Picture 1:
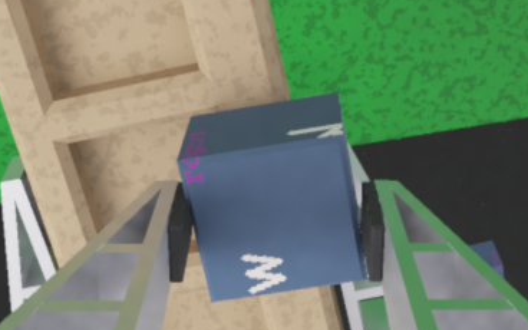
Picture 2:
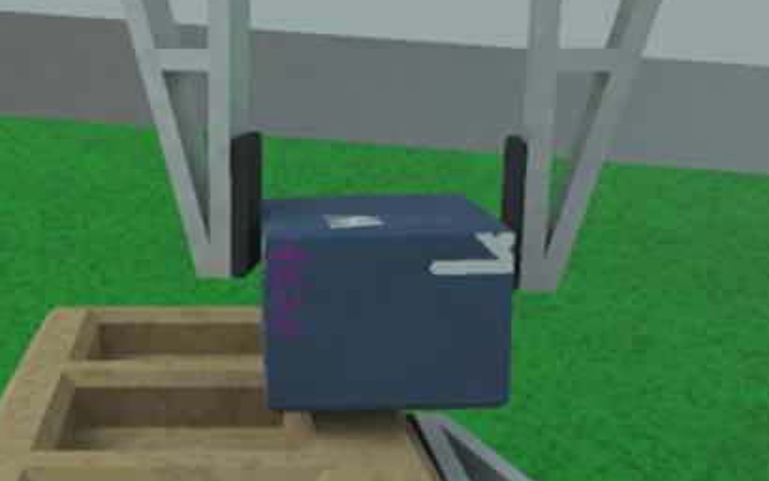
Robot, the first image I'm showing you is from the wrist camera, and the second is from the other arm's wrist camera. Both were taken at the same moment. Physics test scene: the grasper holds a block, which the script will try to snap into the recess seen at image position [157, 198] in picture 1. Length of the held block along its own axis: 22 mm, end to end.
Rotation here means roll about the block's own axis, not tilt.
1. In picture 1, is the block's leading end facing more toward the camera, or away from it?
Away

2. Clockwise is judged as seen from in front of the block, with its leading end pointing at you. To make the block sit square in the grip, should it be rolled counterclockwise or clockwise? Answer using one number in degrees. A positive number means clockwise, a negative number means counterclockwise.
-11

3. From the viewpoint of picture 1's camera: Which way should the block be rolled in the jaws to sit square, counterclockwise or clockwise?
Clockwise

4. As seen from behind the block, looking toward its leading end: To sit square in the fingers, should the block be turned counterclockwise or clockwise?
Clockwise
